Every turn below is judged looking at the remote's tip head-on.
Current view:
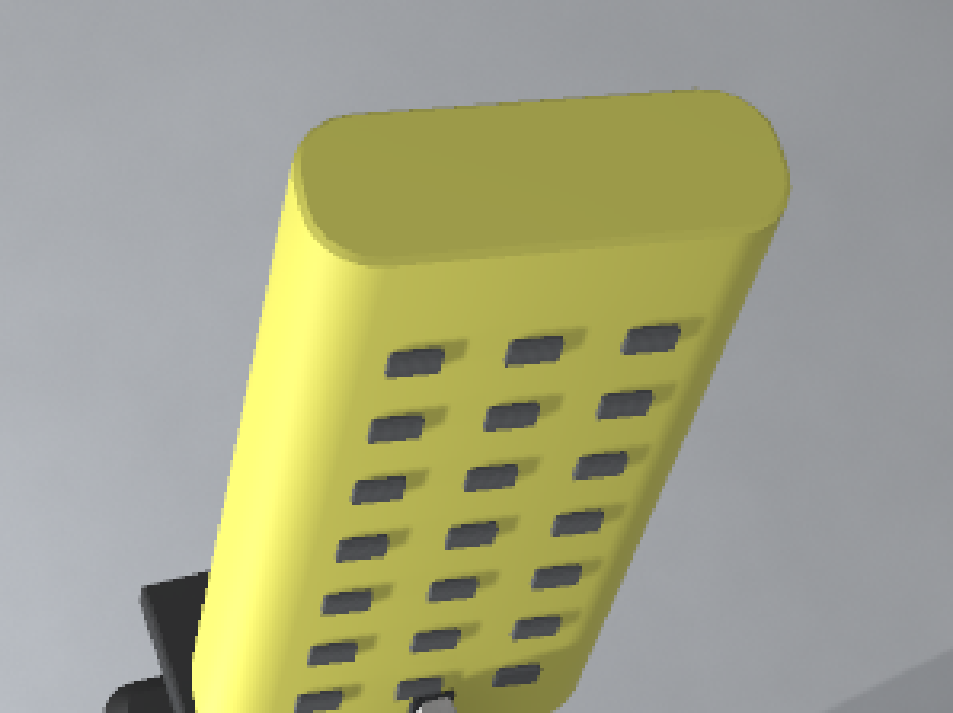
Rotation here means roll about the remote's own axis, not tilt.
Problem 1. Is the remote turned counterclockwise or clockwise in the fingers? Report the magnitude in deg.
clockwise, 7.2 degrees
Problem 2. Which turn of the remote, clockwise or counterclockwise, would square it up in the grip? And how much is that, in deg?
counterclockwise, 7.2 degrees
